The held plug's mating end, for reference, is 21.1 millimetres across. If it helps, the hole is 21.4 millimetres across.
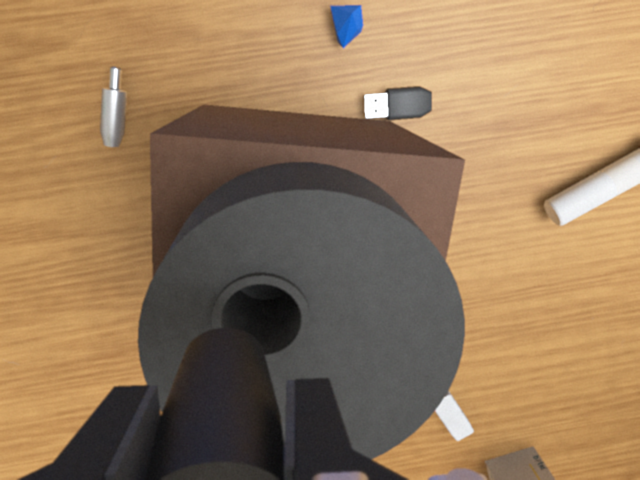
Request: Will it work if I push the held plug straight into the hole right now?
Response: Not yet. Swing the held plug's rear end 4° to the left and 7° nearer to the camera, pivoting on its leading end. Shift the held plug 7.3 mm to the right and 5.3 mm further from the camera. Then push it straight in.
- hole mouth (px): (261, 320)
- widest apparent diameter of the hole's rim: 81 px
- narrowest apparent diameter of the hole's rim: 71 px
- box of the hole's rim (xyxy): [220, 284, 301, 355]
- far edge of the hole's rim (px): (256, 355)
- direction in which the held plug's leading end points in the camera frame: [-0.13, -0.46, 0.88]
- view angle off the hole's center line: 29°
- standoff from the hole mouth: 27.8 mm
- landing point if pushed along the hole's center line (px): (235, 299)
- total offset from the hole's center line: 9.0 mm
